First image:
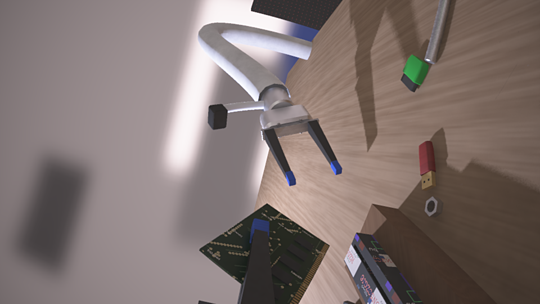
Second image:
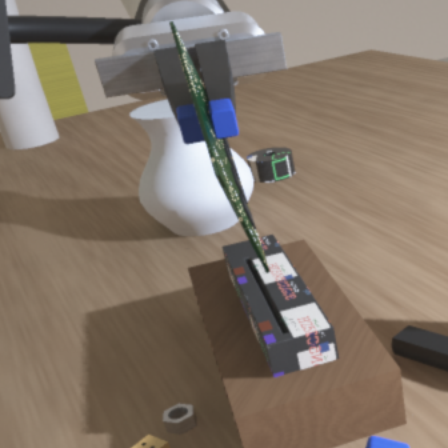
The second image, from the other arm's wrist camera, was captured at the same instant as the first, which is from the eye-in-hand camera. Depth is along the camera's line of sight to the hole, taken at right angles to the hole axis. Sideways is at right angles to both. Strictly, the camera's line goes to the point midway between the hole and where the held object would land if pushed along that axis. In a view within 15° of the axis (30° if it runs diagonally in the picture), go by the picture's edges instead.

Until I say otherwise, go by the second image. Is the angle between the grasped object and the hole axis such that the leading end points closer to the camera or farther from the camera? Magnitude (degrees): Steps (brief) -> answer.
If it were straight, the grasped object would be seen about 72° from end-on
It's seen about 44° from end-on
Its tail end leans 72 - 44 = 28° closer to the camera, so its leading end points farther from the camera
Answer: 28° farther
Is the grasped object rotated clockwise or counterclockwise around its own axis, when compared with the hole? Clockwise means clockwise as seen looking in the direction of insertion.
clockwise
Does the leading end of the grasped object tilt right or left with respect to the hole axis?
right
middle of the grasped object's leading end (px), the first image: [314, 275]
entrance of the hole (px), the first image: [373, 278]
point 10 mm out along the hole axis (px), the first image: [361, 277]
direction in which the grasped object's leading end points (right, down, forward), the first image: [0.81, 0.52, -0.28]
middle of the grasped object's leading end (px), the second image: [244, 198]
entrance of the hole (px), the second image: [264, 291]
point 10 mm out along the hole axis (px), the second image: [259, 271]
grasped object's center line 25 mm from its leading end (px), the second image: [224, 156]
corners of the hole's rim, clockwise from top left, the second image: [244, 259], [250, 257], [288, 330], [282, 332]
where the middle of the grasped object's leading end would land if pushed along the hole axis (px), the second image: [265, 289]
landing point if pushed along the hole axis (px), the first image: [374, 280]
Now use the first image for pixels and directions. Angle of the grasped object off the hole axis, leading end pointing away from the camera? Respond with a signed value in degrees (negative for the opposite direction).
-15
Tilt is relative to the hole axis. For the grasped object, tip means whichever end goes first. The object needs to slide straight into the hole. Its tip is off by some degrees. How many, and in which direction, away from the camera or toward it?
15 degrees, toward the camera.
